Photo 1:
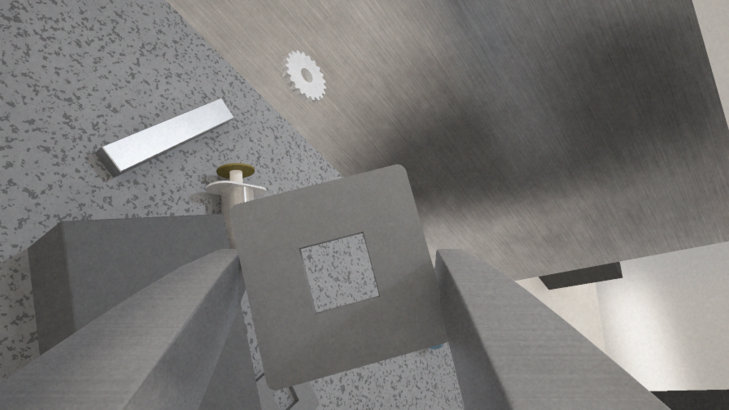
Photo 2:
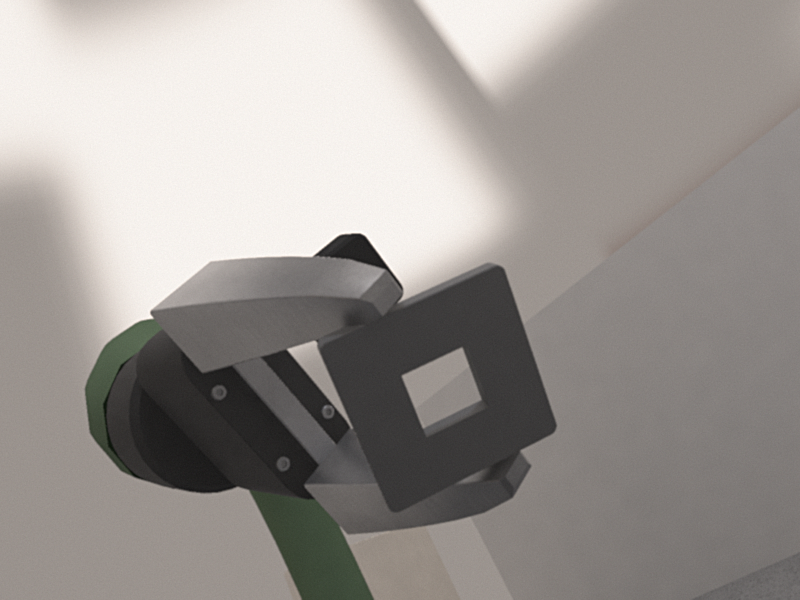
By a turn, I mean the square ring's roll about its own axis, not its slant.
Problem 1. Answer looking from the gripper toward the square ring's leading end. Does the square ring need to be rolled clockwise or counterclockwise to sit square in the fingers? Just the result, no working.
clockwise
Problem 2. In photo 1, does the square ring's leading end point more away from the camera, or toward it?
away
